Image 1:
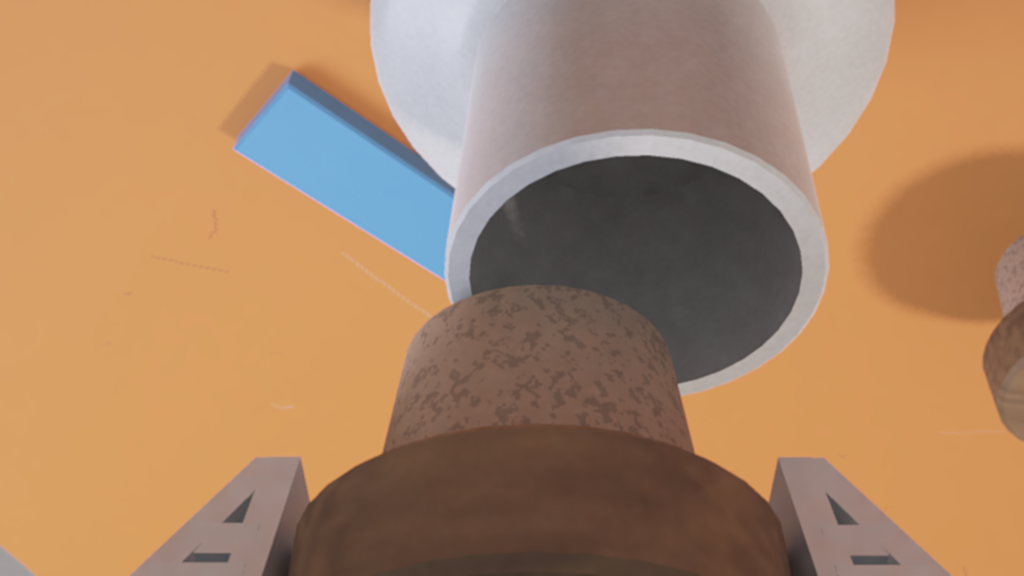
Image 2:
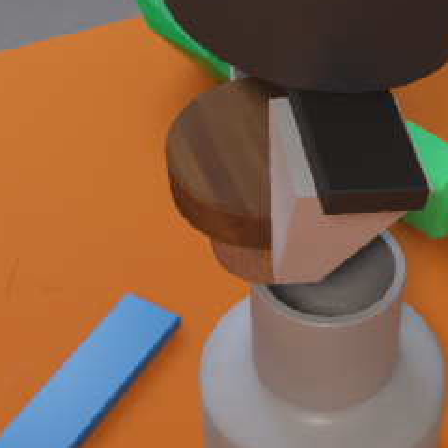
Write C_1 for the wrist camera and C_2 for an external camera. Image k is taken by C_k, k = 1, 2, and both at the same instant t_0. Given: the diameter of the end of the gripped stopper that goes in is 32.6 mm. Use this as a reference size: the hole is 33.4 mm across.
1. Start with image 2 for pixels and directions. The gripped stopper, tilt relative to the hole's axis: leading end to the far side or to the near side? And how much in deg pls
Far side, 3°
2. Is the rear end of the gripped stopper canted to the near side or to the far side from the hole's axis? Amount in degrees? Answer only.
Near side, 3°
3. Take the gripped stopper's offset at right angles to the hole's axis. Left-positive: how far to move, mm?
-14.3 mm
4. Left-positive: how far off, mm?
14.3 mm
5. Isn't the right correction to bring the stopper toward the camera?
Yes
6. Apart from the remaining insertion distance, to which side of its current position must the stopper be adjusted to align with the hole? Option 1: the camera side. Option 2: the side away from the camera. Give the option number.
1
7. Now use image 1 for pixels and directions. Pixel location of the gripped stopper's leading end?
[537, 375]
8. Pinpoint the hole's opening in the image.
[633, 285]
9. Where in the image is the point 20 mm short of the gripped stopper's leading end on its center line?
[538, 540]
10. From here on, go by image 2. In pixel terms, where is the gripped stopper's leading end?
[270, 237]
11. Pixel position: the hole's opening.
[327, 264]
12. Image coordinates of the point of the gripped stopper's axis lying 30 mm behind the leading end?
[266, 152]
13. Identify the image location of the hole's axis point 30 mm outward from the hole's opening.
[331, 174]
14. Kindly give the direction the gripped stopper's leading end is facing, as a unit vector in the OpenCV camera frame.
[-0.01, 0.70, 0.72]
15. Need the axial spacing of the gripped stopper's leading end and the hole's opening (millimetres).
2.0 mm
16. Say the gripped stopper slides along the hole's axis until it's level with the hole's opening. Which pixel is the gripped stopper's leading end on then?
[270, 243]
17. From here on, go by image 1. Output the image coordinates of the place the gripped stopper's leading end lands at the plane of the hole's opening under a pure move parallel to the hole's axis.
[538, 361]
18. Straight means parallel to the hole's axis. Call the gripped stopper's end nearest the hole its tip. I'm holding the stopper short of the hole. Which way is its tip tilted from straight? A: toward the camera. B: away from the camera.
A
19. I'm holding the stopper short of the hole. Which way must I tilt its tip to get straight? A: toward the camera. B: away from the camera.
B
